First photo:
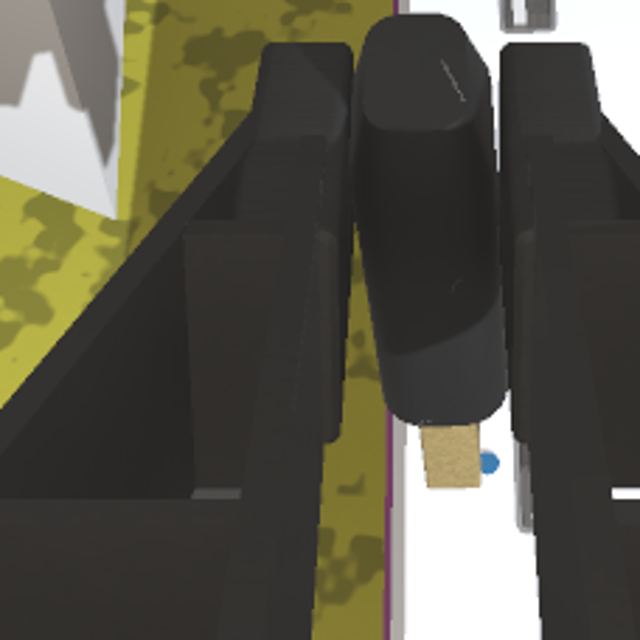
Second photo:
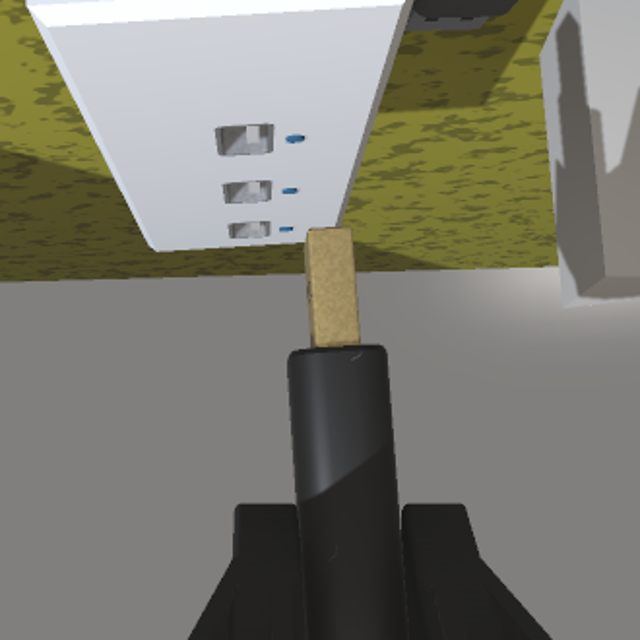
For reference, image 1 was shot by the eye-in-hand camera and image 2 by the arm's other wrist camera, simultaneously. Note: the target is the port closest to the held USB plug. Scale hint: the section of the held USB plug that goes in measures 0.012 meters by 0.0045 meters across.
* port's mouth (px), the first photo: [548, 462]
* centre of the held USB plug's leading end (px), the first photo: [453, 424]
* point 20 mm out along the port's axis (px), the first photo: [543, 340]
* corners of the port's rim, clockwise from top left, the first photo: [517, 400], [573, 398], [580, 527], [521, 528]
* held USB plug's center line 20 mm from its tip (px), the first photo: [439, 292]
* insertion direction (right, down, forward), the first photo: [0.06, 0.68, 0.73]
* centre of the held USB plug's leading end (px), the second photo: [326, 236]
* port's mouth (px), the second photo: [244, 140]
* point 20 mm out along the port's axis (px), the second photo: [256, 326]
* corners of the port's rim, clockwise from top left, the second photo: [219, 127], [268, 124], [268, 152], [222, 154]
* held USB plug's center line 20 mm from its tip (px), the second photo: [340, 429]
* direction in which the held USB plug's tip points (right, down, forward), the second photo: [-0.06, -0.99, 0.13]
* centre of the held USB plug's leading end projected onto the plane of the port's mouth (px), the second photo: [319, 130]
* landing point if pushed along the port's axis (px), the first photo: [460, 490]
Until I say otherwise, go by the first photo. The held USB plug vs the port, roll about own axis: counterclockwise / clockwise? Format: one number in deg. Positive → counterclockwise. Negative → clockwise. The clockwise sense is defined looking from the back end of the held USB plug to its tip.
0
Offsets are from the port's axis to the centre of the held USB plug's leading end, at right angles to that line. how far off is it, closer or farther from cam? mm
closer, 2.1 mm
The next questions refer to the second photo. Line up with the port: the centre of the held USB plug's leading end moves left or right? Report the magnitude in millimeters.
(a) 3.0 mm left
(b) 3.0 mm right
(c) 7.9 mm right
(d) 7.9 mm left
d
